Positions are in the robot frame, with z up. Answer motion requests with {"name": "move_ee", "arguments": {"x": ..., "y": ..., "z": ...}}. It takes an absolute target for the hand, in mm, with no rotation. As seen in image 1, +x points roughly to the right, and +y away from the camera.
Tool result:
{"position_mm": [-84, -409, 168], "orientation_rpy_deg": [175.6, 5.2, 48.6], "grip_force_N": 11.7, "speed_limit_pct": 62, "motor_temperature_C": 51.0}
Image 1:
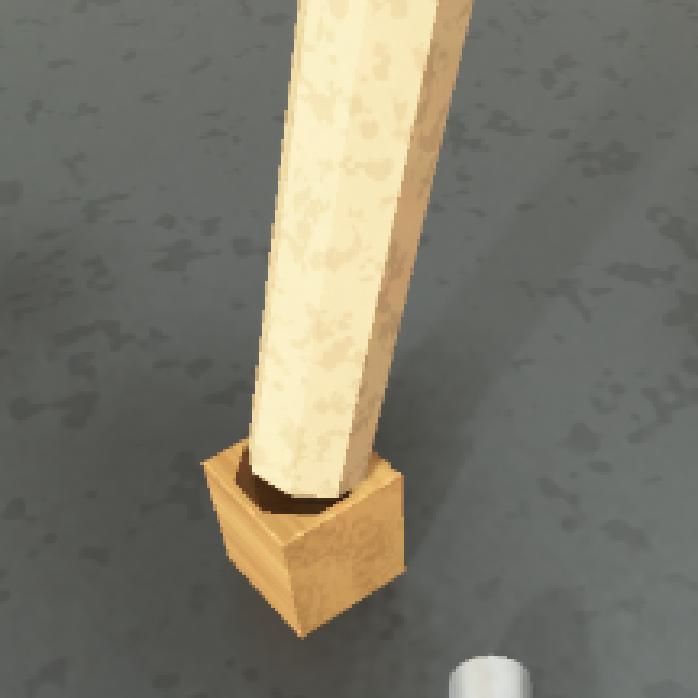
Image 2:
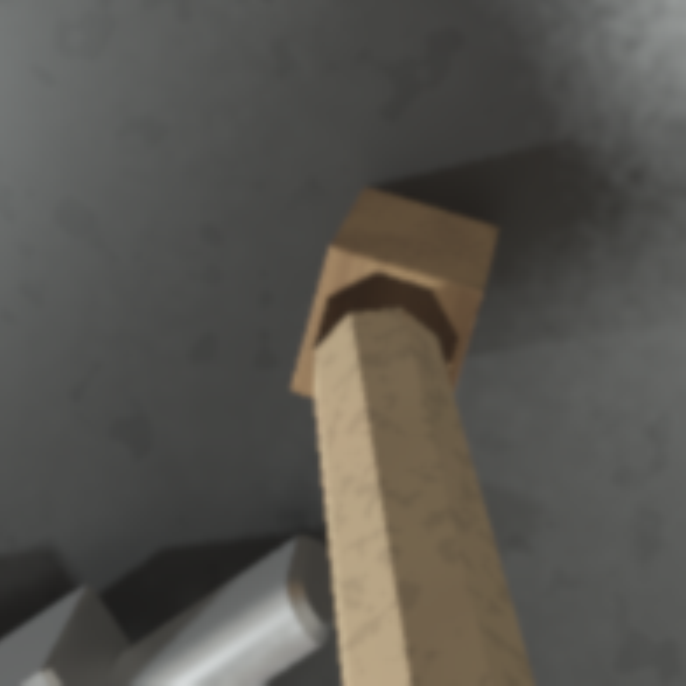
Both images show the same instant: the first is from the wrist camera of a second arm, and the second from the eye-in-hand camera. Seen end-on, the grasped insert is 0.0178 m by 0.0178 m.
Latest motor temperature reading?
51.0 C
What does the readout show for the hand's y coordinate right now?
-409
